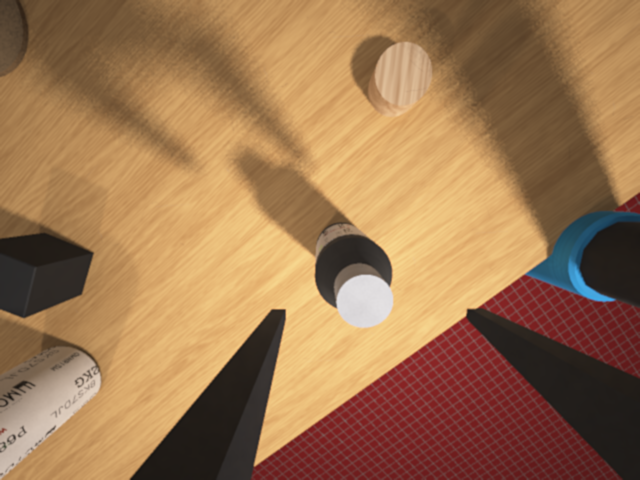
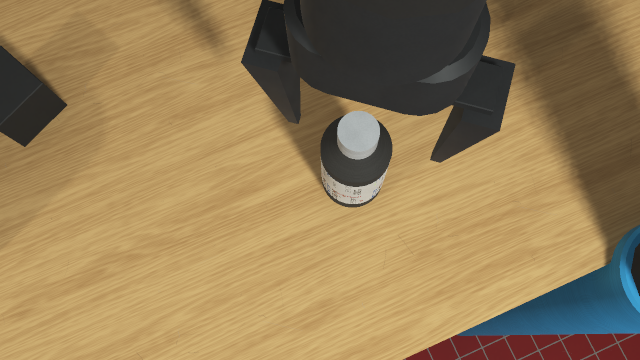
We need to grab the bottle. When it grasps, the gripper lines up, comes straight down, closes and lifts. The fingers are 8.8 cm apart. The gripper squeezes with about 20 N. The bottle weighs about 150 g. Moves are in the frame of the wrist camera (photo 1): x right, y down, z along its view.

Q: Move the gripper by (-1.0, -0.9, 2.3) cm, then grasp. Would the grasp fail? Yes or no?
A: No
